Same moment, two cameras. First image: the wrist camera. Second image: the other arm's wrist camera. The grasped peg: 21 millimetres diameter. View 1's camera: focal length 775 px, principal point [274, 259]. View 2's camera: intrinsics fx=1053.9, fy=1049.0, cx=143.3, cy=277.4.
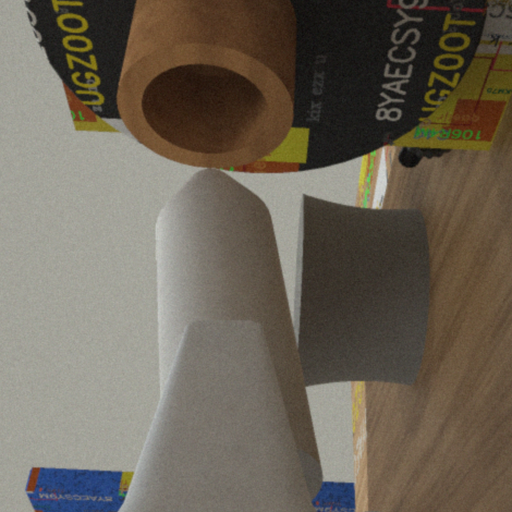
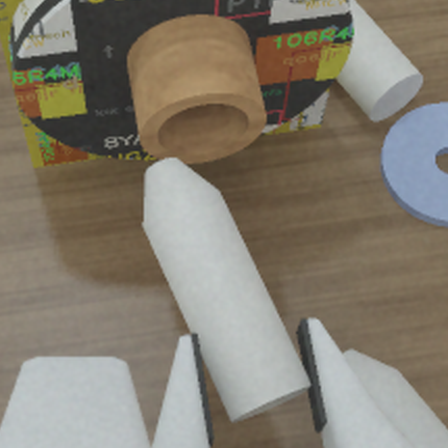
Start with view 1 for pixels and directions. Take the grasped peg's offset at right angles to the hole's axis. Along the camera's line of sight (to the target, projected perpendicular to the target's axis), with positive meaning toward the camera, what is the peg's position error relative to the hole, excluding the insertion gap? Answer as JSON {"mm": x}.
{"mm": -11.7}
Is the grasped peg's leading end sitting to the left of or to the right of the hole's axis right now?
Right
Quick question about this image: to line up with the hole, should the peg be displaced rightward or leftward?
It should be displaced leftward.
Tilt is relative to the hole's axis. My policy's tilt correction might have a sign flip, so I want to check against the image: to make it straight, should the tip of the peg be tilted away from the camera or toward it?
The tip should be tilted toward the camera.
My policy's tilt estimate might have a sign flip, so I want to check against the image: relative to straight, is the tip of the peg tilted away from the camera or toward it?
The tip is tilted away from the camera.
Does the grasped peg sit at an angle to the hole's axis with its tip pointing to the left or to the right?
Left
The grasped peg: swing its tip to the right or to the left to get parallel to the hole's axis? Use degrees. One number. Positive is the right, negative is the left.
7
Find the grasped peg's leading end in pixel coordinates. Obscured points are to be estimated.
[209, 187]
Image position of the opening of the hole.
[205, 111]
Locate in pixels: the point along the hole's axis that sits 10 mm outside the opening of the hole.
[200, 153]
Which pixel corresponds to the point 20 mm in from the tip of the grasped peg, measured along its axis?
[217, 256]
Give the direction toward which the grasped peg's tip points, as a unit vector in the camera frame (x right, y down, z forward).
[-0.13, -0.67, 0.73]
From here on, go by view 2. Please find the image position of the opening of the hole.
[203, 130]
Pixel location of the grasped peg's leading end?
[161, 166]
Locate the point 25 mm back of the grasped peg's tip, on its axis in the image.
[202, 254]
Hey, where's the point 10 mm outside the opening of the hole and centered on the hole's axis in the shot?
[209, 163]
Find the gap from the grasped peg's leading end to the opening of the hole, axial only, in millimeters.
8.3
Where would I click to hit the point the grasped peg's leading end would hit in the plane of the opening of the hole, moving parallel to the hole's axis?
[156, 138]
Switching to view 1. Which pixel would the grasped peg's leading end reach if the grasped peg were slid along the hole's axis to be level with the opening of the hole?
[213, 154]
